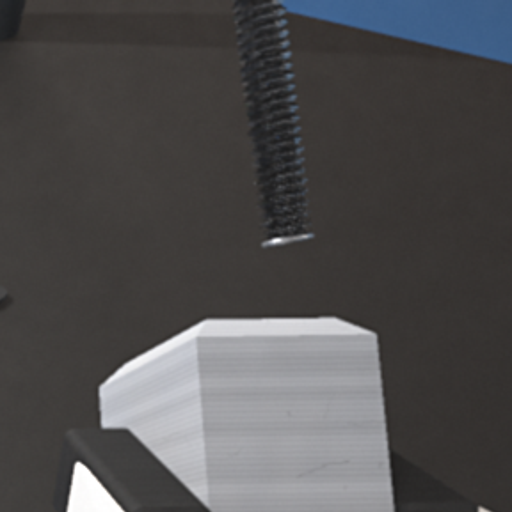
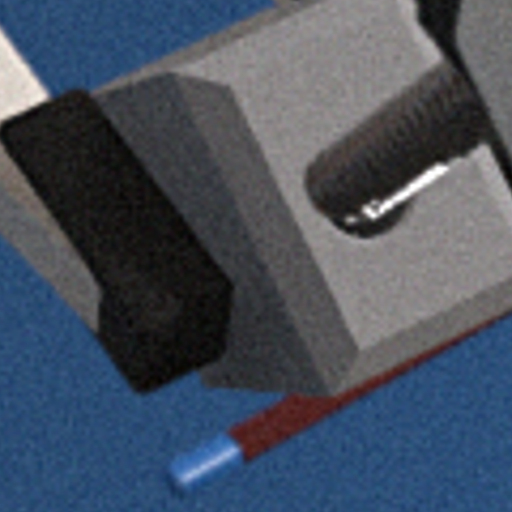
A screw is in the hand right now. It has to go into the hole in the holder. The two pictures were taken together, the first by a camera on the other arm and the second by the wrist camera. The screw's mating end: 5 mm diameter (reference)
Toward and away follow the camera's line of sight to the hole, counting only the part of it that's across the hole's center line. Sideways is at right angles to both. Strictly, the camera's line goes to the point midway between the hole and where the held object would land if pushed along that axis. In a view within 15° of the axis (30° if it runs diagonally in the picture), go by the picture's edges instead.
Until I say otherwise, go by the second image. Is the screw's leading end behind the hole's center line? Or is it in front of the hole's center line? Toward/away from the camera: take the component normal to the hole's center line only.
in front
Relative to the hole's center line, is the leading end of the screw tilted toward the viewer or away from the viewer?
toward
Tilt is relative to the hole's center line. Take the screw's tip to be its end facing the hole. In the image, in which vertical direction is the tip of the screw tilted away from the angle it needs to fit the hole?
Down
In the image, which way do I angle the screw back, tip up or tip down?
Tip up
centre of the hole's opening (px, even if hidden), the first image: [230, 344]
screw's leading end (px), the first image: [287, 243]
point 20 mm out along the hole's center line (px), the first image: [216, 170]
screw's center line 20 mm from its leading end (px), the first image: [264, 55]
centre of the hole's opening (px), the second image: [365, 191]
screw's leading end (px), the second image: [340, 187]
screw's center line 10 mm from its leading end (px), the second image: [418, 132]
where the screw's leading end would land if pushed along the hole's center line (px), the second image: [272, 196]
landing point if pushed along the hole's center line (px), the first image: [296, 338]
